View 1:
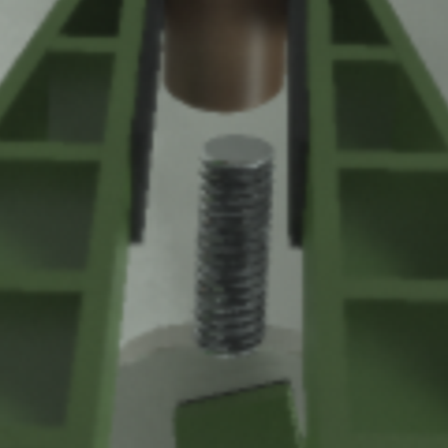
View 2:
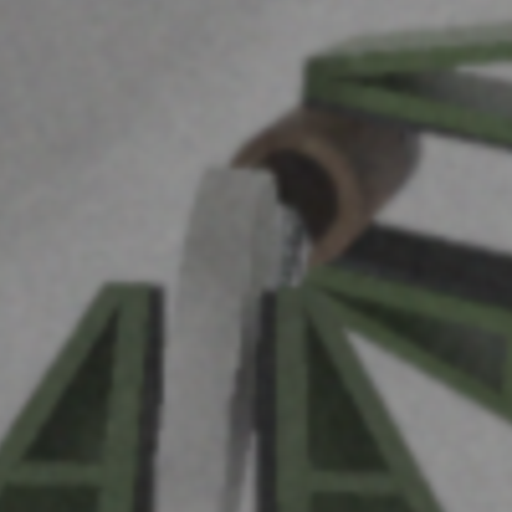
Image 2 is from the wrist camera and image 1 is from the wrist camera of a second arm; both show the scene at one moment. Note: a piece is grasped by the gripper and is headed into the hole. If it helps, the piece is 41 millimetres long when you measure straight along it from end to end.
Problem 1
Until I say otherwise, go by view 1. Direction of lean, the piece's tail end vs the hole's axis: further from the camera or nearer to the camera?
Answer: Nearer
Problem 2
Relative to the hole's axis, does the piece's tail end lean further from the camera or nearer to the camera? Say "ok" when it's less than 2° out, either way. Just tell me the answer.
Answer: Nearer
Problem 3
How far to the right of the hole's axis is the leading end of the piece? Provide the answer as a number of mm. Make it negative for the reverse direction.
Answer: 2
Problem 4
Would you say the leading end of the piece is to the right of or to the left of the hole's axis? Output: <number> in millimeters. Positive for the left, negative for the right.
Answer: -2
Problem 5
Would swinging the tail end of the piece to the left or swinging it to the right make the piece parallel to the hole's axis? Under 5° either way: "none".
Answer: none
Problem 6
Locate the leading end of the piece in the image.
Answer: (238, 148)
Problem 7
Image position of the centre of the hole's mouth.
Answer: (223, 81)
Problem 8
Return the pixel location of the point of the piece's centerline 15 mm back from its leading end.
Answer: (231, 285)
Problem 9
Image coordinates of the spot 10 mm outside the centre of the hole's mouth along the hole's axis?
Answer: (219, 164)
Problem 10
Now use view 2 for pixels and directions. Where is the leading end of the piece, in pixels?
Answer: (265, 243)
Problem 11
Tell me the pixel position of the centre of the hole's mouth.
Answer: (289, 199)
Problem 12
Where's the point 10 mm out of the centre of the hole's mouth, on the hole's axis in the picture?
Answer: (253, 228)
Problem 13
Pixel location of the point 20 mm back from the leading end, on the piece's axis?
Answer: (235, 320)
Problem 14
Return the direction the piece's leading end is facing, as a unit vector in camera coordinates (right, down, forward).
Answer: [0.10, -0.12, 0.99]
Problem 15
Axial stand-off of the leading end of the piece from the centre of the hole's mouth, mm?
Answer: 8 mm
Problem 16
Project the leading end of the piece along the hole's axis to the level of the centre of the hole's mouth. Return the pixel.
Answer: (292, 220)
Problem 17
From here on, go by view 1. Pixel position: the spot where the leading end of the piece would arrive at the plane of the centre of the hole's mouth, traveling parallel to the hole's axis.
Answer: (241, 84)
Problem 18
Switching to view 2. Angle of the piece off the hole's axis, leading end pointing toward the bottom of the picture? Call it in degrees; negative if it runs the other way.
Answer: -1
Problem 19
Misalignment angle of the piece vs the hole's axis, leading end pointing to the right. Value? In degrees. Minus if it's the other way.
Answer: -11
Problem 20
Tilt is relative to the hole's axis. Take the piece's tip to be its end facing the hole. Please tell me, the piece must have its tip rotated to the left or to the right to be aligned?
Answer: To the right.
